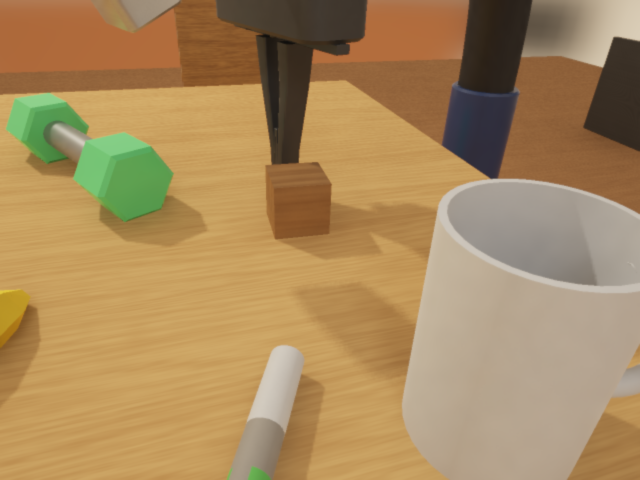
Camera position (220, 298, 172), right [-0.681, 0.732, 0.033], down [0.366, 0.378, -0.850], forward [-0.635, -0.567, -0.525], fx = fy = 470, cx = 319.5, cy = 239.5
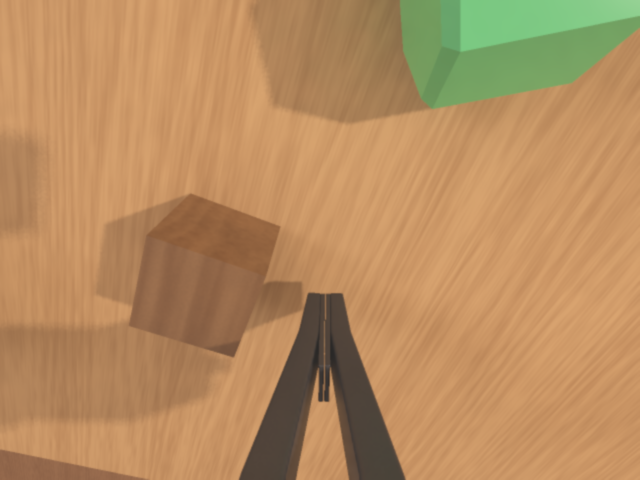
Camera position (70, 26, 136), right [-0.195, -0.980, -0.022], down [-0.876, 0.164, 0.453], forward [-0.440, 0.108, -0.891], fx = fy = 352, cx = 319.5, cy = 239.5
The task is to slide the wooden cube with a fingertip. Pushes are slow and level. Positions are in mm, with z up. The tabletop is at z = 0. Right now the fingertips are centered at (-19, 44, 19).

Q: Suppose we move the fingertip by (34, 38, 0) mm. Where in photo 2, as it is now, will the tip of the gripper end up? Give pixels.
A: (209, 253)

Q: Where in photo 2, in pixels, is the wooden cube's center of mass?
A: (211, 271)

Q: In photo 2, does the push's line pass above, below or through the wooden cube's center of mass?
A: Above it

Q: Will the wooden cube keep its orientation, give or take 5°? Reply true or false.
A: false
